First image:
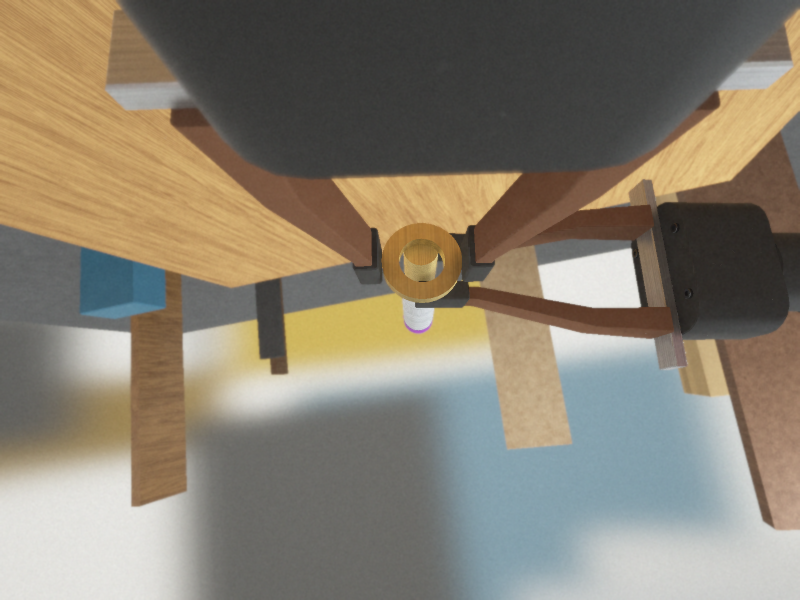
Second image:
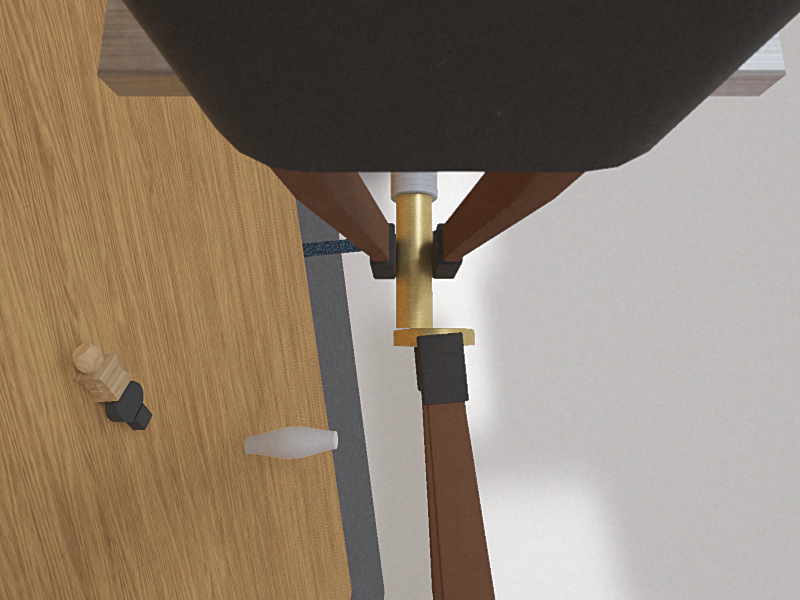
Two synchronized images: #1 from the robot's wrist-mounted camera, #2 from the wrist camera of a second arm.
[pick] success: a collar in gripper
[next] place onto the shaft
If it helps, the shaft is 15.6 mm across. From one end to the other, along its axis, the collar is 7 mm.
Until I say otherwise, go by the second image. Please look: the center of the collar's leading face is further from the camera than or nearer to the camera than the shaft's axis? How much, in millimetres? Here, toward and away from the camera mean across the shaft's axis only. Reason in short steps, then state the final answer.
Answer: The second image: leading end at (433, 330), shaft at (414, 328)
The first image: leading end at (421, 265), shaft at (421, 248)
Let g be the gap along the axis, d the offset away from the second image's camera, and s the offset to the right in the second image
s ≈ 8.1 mm
In the second image it looks 0.8 mm out along the axis: 1.0 g + 0.02 d = 0.8
In the first image it looks 0.4 mm across the axis (right is positive): -0.99 d + 0.12 s = 0.4
Solving: g = 0.8 mm, d = 0.6 mm
Answer: 0.6 mm further
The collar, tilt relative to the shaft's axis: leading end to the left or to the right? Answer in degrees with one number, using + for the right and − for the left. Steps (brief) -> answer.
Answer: Leading end at (433, 330)
10 mm back along its center line: (434, 354)
If it were straight, that would be at (433, 354)
The difference has a component of 0.4 px to the right
At about 2.4 px/mm, that's 0.4 / 2.4 = 0.2 mm
Its rear end leans asin(0.2 / 10) = 1° that way, so its leading end points to the left
Answer: -1
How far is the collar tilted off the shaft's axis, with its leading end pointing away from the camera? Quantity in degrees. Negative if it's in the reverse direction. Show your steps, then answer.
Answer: If it were straight, the collar would be seen about 89° from end-on
It's seen about 87° from end-on
Its rear end leans 89 - 87 = 2° nearer to the camera, so its leading end points further from the camera
Answer: +2
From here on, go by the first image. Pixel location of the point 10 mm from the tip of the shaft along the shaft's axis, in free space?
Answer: (421, 239)
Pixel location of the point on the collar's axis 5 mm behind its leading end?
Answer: (421, 261)
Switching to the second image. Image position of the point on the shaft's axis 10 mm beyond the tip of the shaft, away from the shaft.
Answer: (414, 352)
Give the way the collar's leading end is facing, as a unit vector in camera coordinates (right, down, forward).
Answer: [-0.01, -0.99, 0.12]
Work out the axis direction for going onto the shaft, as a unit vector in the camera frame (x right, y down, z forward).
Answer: [0.00, -1.00, 0.08]
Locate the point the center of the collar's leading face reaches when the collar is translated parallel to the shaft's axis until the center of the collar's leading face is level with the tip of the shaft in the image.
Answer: (433, 328)
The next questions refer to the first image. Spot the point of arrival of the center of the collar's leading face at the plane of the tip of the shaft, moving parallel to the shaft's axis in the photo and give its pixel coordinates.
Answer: (421, 265)
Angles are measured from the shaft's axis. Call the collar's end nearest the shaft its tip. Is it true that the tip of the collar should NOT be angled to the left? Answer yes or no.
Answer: yes
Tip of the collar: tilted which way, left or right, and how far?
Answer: 2° to the left
